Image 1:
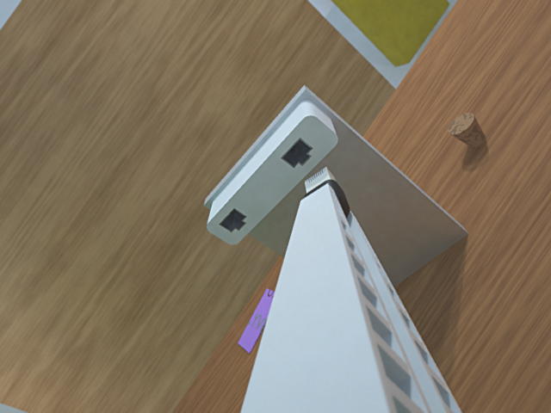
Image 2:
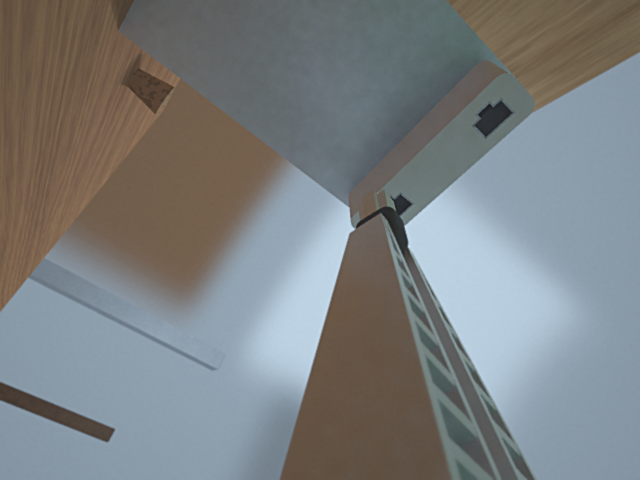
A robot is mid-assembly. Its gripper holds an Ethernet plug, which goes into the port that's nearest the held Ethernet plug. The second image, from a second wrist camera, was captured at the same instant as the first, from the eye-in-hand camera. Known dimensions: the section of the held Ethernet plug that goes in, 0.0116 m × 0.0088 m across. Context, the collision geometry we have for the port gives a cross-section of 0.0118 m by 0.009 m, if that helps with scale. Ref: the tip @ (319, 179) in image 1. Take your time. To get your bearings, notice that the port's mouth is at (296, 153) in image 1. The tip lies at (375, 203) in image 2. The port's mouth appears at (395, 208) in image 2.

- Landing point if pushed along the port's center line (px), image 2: (373, 191)
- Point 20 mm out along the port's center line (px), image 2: (403, 235)

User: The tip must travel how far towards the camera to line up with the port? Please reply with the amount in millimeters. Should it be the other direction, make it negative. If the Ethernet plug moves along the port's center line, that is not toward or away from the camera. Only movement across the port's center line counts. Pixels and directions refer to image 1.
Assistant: 9.8
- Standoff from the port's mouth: 9.9 mm

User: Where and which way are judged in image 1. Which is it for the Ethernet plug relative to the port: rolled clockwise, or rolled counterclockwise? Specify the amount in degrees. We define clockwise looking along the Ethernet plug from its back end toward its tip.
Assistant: 12° clockwise

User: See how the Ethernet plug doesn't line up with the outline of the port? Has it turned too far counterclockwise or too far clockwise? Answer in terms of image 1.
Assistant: clockwise
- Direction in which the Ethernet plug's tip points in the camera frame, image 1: [-0.02, -0.52, 0.85]

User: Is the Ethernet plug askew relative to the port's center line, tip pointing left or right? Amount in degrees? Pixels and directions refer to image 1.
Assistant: 1° left
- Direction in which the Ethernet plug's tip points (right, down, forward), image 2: [0.02, -0.58, 0.82]

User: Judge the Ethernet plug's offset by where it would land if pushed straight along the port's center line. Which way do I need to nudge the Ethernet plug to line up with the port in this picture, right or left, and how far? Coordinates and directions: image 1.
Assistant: Left, 7.9 mm

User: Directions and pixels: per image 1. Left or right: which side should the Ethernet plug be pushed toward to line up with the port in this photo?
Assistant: left
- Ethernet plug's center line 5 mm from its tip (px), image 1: (320, 184)
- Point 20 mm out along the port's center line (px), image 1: (299, 173)
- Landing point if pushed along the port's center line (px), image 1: (317, 168)
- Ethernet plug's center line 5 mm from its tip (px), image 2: (376, 210)
